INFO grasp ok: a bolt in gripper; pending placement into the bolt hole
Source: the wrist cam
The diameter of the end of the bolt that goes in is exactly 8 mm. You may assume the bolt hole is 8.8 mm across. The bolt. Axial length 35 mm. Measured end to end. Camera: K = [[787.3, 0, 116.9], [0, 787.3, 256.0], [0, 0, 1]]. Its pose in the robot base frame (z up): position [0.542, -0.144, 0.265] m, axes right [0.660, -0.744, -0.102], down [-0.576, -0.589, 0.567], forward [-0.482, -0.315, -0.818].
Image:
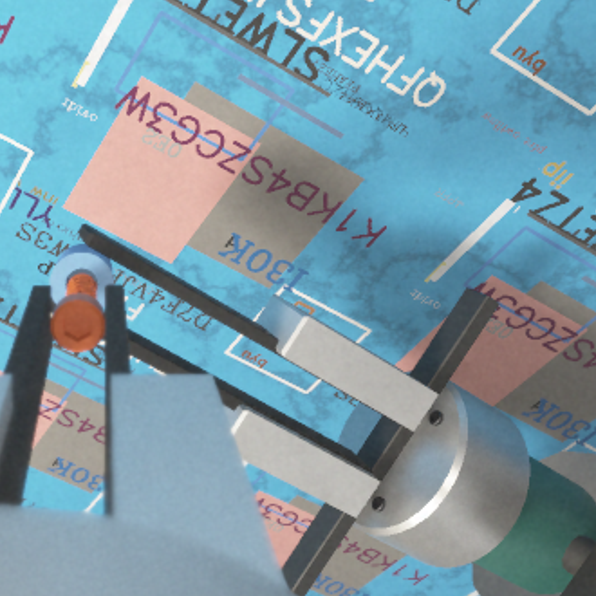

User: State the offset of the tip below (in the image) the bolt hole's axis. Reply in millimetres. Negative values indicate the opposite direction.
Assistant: 0.3
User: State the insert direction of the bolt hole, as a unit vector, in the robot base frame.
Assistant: [-0.43, -0.23, -0.87]
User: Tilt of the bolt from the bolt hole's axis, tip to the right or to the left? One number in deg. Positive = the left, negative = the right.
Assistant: 0
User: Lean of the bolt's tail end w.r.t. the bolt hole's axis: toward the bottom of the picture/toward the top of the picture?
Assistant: Down
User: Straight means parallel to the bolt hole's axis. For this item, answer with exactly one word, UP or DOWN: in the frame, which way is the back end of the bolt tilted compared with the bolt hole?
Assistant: DOWN
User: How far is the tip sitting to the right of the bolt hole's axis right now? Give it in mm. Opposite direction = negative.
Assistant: 0.2
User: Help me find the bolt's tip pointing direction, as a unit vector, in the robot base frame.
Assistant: [-0.35, -0.16, -0.92]
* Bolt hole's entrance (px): [81, 284]
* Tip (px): [82, 286]
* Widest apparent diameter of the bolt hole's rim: 33 px
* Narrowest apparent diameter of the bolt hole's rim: 32 px
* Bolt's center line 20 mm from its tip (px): [79, 308]
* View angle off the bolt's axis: 15°
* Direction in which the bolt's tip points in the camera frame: [-0.01, -0.23, 0.97]
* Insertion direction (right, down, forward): [-0.02, -0.11, 0.99]
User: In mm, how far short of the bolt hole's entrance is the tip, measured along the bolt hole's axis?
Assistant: Can't tell exactly from nearly end-on: about 0 to 10 mm. A look from the side would help.
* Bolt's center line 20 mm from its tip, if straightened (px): [80, 299]
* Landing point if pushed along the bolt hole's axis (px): [82, 285]
